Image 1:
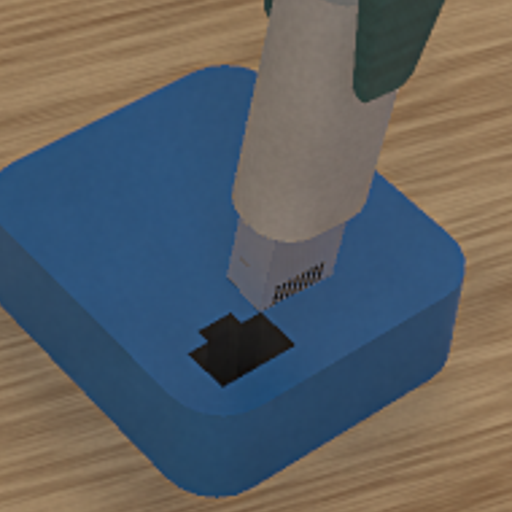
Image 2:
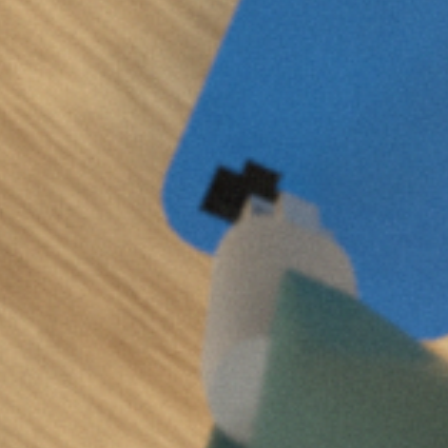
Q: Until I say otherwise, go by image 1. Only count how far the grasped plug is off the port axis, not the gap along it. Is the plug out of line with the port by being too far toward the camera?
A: No
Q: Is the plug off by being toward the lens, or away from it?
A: Away from the lens, 3.1 mm.
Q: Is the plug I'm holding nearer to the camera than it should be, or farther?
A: It's farther than it should be.
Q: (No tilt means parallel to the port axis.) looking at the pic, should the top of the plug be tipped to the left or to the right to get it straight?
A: left
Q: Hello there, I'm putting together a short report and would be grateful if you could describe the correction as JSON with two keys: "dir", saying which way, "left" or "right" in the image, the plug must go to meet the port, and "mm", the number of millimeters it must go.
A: {"dir": "left", "mm": 3.8}
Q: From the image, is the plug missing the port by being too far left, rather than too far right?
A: No
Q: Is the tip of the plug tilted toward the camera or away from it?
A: away
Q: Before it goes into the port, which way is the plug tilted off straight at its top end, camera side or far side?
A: Camera side
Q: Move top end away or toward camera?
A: away
